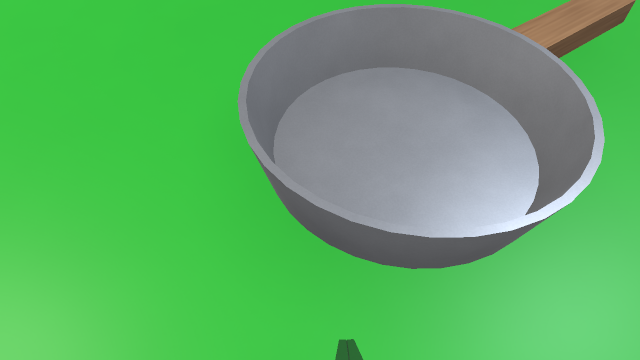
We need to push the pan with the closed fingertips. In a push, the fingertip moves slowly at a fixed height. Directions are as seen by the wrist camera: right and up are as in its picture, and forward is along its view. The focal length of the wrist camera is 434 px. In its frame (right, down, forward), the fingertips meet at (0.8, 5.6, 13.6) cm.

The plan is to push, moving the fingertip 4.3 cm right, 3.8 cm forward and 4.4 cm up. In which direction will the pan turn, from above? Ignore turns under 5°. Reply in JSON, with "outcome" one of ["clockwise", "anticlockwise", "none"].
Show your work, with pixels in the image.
The push goes from (345, 358) to (446, 209).
In the image, it goes mostly up.
The center of mass is at (416, 125). Projected to the push's height, it's at (417, 120).
The push's line passes right of the center of mass.
Pushing up, right of the center of mass, turns it counterclockwise.
Answer: {"outcome": "anticlockwise"}
